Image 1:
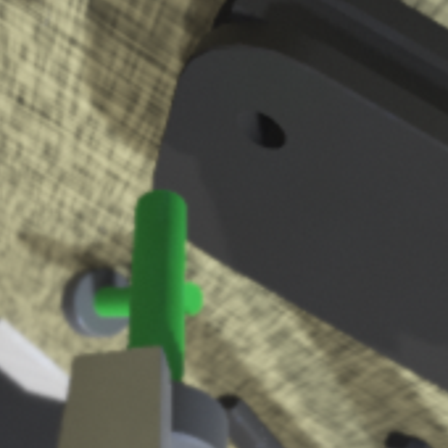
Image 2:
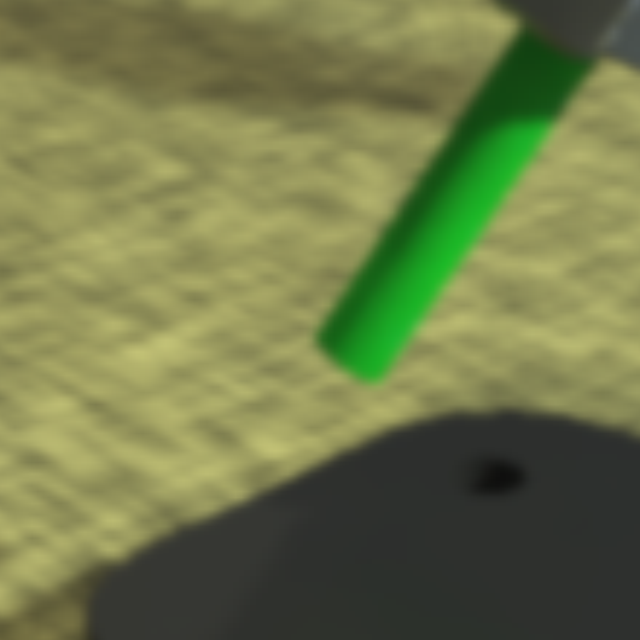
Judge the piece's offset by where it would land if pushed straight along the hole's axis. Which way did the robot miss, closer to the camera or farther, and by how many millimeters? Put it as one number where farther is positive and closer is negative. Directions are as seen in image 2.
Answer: -3.1 mm
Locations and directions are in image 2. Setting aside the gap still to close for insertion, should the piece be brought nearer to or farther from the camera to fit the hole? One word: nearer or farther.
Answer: farther
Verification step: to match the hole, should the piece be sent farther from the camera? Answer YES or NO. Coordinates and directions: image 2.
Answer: YES
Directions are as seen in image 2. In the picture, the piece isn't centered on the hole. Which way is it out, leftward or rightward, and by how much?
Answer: Leftward, 12.4 mm
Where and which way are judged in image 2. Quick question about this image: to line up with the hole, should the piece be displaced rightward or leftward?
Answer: It should be displaced rightward.
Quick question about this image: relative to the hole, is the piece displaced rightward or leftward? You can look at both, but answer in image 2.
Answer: It's displaced leftward.
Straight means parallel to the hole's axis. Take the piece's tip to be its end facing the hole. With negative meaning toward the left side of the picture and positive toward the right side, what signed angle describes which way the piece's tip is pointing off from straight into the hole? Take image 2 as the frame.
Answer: -32°
